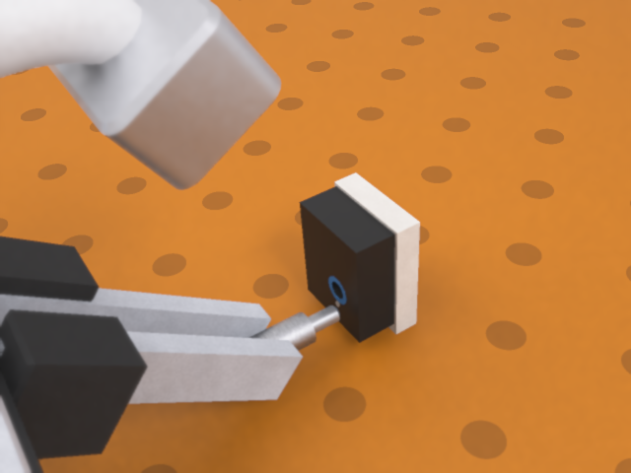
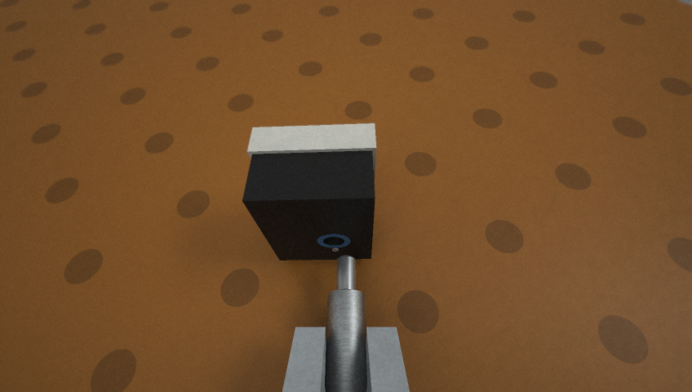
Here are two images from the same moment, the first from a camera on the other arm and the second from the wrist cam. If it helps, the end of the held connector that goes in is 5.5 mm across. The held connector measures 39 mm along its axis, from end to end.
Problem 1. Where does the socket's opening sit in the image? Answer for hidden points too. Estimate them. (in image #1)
(337,290)
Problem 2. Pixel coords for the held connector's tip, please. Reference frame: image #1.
(336,312)
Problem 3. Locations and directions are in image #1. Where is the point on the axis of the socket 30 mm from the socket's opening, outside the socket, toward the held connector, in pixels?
(254,332)
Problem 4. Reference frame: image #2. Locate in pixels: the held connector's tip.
(346,257)
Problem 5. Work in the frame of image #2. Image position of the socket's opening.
(333,241)
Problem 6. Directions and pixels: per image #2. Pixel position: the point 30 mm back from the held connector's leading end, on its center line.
(345,373)
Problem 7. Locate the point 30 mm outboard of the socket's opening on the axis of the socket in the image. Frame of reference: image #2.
(331,358)
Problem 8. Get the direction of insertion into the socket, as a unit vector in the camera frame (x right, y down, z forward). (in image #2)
[0.00, -0.84, 0.54]
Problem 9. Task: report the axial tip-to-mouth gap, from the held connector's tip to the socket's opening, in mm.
2.9 mm
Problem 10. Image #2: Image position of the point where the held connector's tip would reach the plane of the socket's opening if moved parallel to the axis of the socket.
(346,248)
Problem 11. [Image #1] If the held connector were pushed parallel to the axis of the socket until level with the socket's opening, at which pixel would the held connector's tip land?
(344,308)
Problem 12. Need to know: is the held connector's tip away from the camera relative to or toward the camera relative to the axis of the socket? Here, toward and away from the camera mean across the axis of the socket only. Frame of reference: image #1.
away
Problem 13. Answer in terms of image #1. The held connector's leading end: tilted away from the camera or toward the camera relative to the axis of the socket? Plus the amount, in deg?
0°
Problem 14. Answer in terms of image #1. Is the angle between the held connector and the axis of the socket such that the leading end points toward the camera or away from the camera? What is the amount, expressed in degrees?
0°
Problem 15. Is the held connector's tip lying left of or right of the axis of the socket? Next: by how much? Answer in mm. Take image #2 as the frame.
right, 3.7 mm
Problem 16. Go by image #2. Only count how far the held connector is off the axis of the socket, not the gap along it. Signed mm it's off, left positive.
-3.7 mm
